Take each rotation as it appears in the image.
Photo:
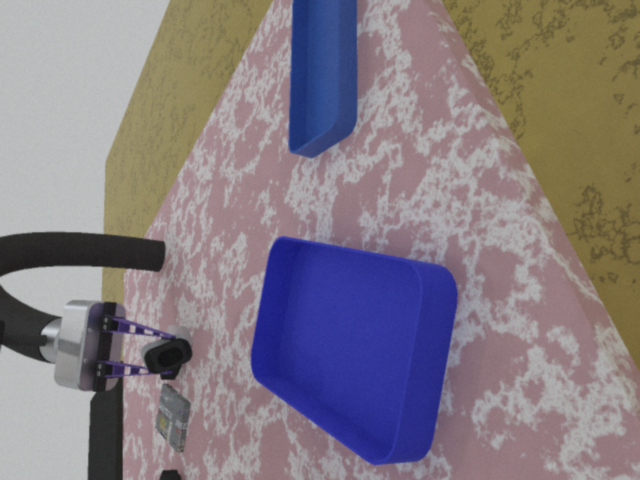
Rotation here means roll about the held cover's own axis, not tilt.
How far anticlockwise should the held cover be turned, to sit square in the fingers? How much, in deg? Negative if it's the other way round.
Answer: -26

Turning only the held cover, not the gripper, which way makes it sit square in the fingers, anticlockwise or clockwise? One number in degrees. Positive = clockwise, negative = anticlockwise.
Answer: 26
